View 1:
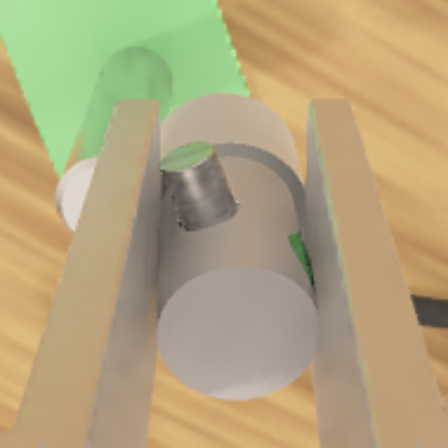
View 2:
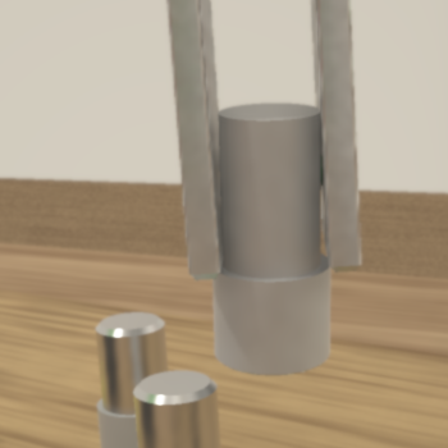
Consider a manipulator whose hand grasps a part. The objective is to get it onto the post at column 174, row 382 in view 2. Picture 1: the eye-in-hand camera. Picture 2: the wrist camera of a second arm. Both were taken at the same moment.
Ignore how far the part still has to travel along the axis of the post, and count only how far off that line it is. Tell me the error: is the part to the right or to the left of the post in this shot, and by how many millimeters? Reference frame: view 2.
To the right, 15 millimeters
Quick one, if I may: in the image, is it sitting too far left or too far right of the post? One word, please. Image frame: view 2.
right
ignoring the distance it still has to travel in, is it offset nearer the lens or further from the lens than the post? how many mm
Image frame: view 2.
further from the lens, 6 mm
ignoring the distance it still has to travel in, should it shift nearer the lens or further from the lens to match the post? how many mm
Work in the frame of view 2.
nearer the lens, 6 mm
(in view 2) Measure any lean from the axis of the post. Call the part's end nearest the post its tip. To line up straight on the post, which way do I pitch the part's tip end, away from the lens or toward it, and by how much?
Toward the lens, 4°
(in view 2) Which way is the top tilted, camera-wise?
Toward the camera.
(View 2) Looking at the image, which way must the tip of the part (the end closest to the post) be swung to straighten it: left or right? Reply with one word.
right
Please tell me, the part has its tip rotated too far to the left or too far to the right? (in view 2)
Too far to the left.
